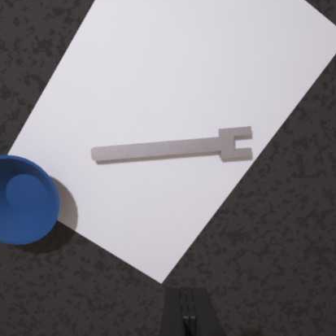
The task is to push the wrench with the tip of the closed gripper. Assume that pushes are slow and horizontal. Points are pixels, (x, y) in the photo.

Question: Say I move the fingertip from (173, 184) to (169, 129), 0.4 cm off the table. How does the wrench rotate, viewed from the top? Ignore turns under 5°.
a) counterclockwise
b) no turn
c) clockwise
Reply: c
